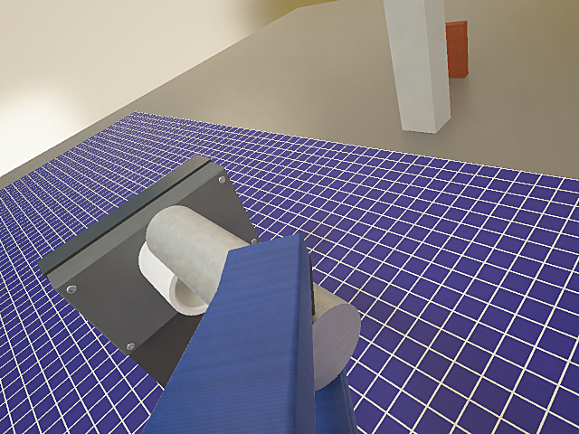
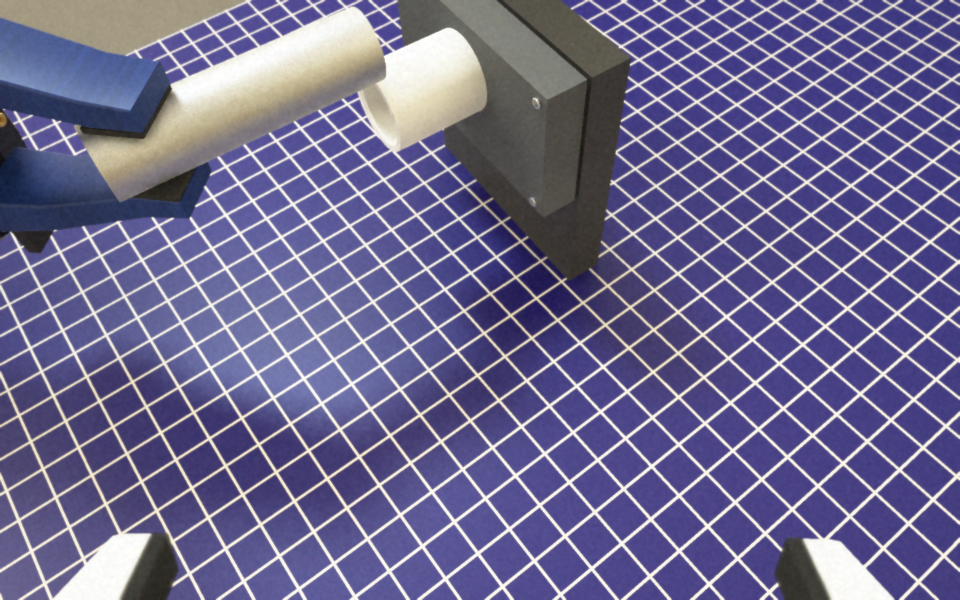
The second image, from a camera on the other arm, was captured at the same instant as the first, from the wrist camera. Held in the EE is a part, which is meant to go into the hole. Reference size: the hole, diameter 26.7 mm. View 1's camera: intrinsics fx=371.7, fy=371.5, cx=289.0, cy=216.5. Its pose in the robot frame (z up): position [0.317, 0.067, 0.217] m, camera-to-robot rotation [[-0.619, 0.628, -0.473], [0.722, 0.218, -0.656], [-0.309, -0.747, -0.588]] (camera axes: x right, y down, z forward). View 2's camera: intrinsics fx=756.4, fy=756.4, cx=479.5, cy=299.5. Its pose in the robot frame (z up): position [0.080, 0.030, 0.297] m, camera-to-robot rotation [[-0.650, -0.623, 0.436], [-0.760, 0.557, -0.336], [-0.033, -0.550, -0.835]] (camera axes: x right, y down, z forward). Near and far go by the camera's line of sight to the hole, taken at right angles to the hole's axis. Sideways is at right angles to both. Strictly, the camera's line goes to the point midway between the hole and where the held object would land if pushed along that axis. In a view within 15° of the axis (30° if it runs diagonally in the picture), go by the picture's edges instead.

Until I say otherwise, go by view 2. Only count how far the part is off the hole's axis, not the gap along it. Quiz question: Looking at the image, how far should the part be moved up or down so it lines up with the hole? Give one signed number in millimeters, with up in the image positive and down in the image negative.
-22.5 mm
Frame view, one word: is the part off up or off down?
up
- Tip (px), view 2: (367, 44)
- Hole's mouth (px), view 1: (201, 283)
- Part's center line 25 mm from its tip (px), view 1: (201, 253)
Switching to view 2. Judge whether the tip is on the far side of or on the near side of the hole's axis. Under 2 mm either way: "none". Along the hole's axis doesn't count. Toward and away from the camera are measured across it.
Near side
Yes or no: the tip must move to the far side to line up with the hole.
Yes
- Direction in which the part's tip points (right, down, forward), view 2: [0.83, -0.48, 0.28]
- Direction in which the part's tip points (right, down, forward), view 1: [-0.65, -0.29, 0.70]
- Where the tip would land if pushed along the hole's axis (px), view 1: (174, 233)
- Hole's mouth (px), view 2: (377, 111)
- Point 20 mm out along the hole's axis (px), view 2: (331, 132)
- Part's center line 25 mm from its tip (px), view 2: (302, 73)
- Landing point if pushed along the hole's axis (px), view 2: (367, 44)
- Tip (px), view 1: (174, 233)
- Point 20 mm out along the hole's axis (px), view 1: (222, 301)
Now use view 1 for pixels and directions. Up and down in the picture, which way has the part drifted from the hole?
Up
